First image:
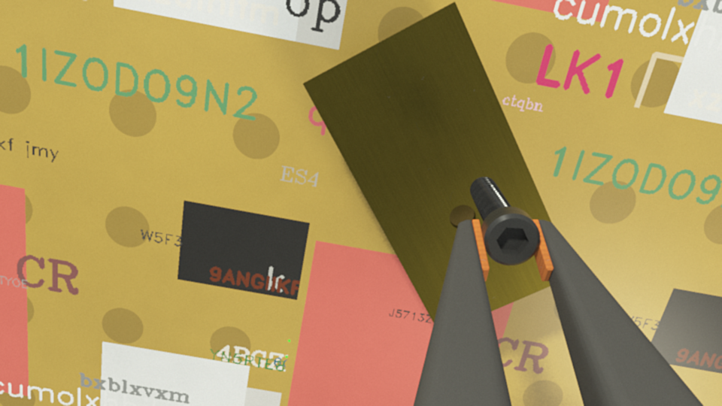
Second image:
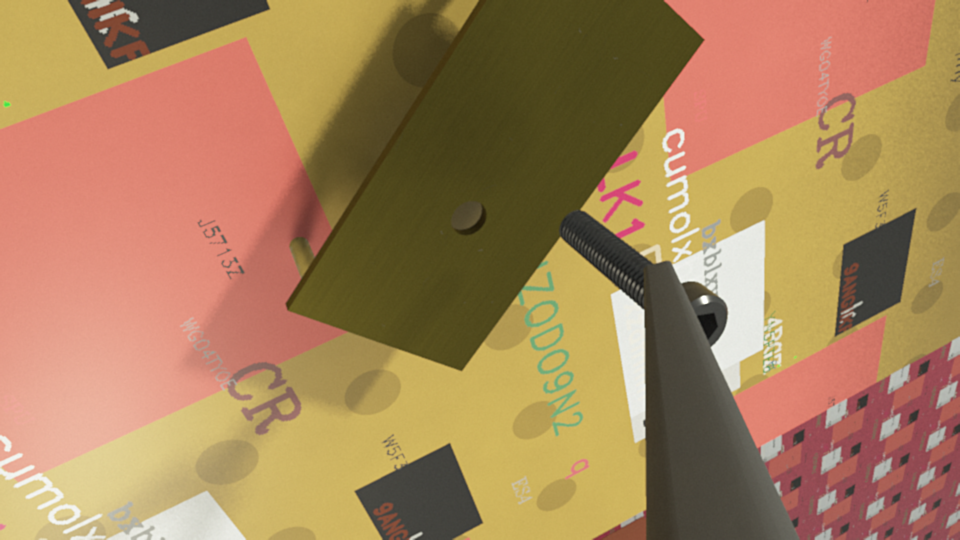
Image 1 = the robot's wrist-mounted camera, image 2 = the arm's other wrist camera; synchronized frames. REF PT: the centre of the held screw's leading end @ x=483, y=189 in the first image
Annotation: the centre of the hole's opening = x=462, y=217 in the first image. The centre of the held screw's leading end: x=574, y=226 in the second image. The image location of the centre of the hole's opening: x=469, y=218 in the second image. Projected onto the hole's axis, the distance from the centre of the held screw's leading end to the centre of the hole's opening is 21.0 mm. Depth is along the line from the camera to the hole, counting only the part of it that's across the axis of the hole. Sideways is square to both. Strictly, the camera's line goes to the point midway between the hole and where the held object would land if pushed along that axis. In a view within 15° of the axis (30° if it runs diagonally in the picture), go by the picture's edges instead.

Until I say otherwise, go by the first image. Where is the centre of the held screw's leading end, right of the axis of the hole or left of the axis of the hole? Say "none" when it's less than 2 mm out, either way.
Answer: Right
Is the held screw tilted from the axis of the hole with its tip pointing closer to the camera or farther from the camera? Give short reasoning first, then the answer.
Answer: Tip at x=483, y=189
30 mm back along its center line: x=502, y=222
If it were straight, that would be at x=506, y=227
The difference has a component of 5.9 px closer to the camera
At about 3.76 px/mm, that's 5.9 / 3.76 = 1.6 mm
Its rear end leans asin(1.6 / 30) = 3° that way, so its tip points farther from the camera
=> Farther
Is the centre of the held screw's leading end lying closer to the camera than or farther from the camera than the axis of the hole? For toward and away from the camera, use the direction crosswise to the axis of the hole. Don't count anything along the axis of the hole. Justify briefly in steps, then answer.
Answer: The first image: tip at x=483, y=189, hole at x=462, y=217
The second image: tip at x=574, y=226, hole at x=469, y=218
Let g be the gap along the axis, d the offset away from the first image's camera, and s the offset to the right in the first image
s ≈ 9.7 mm
In the first image it looks -5.2 mm out along the axis: 0.39 g + 0.92 d - 0.06 s = -5.2
In the second image it looks 15.7 mm out along the axis: 0.59 g + 0.28 d + 0.76 s = 15.7
Solving: g = 20.7 mm, d = -13.8 mm
=> Closer
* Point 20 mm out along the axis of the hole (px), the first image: x=472, y=240
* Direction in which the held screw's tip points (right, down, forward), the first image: [0.06, -0.29, 0.95]
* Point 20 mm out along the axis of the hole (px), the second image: x=504, y=260
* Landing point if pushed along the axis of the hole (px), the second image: x=531, y=185
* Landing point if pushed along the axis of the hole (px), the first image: x=470, y=169
